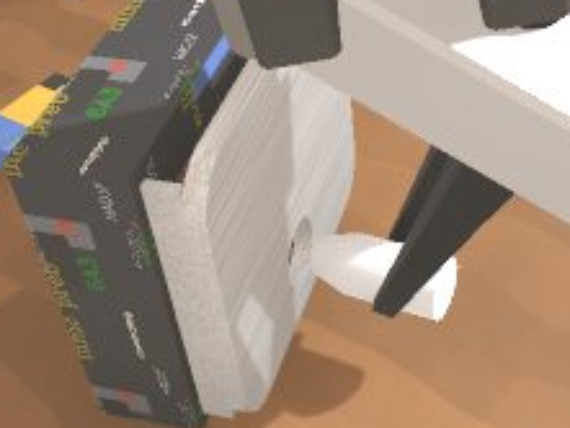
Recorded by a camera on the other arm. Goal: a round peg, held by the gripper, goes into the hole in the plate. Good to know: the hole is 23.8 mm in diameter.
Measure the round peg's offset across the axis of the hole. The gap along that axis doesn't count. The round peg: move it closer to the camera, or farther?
Farther
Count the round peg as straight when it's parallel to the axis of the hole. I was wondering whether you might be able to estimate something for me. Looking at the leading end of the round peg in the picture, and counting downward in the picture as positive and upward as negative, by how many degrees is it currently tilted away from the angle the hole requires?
-6°
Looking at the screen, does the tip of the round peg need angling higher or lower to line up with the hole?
Lower
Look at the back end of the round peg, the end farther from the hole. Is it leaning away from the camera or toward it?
Toward it
